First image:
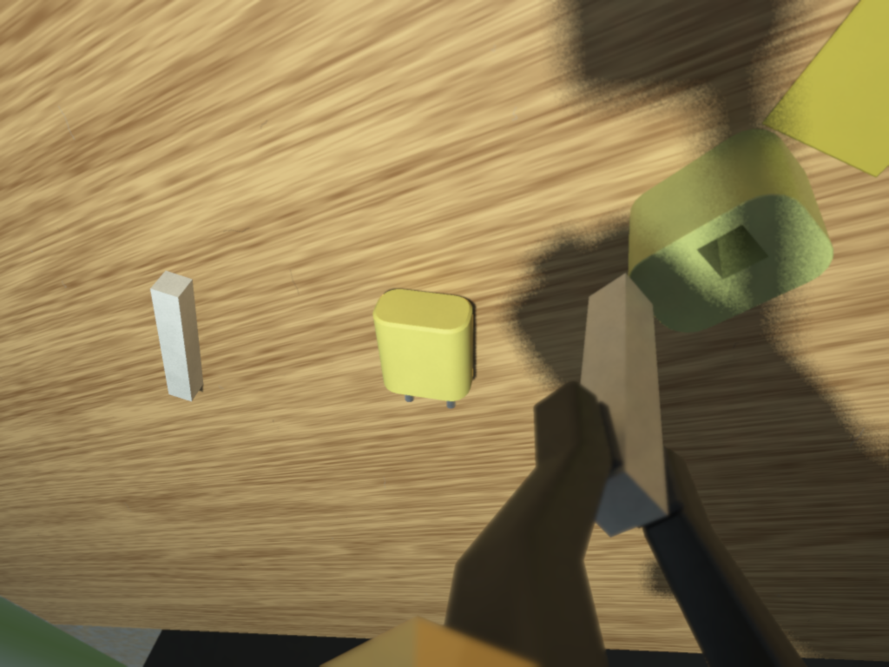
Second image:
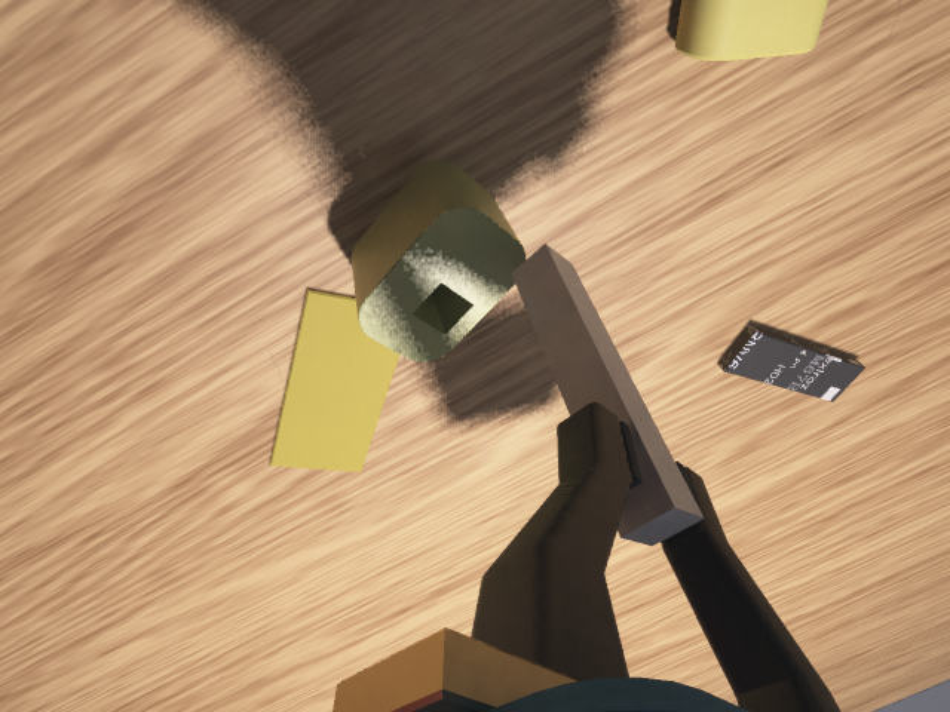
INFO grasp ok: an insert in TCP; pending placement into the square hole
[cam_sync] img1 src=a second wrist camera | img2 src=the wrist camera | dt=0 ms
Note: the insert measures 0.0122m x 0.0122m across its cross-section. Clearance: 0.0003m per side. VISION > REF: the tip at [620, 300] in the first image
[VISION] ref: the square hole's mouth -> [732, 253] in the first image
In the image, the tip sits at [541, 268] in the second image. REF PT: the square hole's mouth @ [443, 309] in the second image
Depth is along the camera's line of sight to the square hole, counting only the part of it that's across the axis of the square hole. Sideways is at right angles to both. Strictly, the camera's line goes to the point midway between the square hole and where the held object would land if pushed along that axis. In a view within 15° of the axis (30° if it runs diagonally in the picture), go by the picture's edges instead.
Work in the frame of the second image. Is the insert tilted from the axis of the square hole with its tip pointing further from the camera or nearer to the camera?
Nearer
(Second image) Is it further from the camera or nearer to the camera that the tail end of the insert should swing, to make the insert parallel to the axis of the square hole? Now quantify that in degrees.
Nearer, 11°
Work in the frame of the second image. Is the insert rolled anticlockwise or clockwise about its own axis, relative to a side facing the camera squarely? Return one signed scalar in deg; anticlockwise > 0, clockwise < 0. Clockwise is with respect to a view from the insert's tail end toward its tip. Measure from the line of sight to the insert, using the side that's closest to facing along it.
21
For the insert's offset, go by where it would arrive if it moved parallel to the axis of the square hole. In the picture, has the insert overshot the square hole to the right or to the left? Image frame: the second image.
It has overshot to the right.
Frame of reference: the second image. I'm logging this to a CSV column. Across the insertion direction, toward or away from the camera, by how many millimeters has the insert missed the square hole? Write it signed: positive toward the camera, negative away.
4.0
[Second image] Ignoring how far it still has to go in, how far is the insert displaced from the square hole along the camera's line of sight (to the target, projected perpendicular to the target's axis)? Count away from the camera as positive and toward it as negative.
-4.0 mm
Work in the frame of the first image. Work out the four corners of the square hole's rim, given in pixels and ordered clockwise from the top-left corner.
[696, 249], [742, 224], [769, 256], [722, 279]
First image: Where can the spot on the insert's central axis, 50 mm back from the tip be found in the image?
[619, 414]
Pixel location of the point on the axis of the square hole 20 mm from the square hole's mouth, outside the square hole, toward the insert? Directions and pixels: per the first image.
[740, 302]
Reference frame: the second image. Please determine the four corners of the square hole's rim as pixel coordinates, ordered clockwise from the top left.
[441, 282], [474, 304], [445, 335], [411, 314]
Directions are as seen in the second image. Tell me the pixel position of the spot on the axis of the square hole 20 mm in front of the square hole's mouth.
[456, 350]
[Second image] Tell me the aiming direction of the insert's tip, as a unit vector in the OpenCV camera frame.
[-0.23, -0.74, 0.63]
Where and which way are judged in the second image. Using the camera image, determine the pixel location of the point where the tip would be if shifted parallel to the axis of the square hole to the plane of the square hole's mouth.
[533, 254]
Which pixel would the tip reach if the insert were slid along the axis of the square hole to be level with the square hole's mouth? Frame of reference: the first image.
[621, 282]
